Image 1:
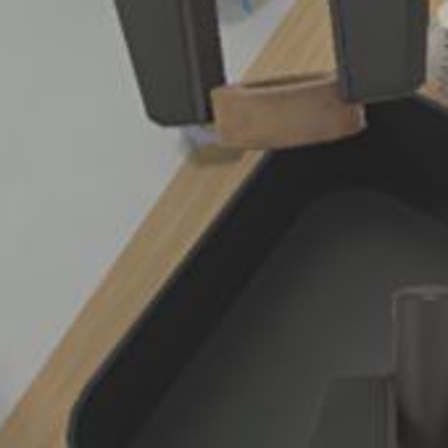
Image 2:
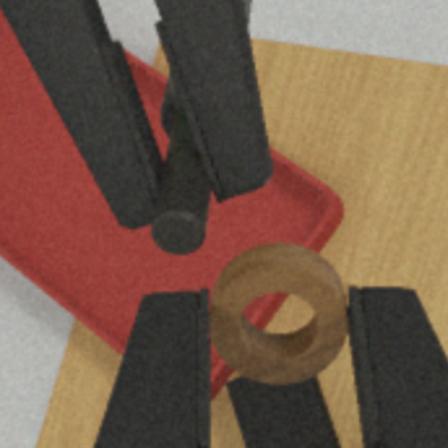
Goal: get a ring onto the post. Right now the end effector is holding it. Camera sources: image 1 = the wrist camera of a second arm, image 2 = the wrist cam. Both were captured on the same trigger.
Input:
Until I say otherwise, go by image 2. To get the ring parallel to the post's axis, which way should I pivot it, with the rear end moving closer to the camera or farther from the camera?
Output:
Farther
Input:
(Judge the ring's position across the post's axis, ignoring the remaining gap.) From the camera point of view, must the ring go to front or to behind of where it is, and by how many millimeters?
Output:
To behind, 4.3 mm
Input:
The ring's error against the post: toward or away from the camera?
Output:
Toward
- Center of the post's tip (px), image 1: x=425, y=289
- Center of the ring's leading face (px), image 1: x=292, y=136
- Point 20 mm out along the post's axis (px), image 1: x=421, y=85
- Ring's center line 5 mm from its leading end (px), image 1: x=285, y=85
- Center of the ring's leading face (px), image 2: x=279, y=301
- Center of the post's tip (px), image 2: x=177, y=236
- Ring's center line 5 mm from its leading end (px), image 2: x=278, y=324
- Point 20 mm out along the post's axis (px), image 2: x=158, y=343
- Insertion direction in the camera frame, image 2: [0.06, -0.66, 0.75]
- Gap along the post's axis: 15.5 mm
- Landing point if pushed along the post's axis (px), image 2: x=284, y=219
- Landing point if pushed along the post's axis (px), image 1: x=299, y=290
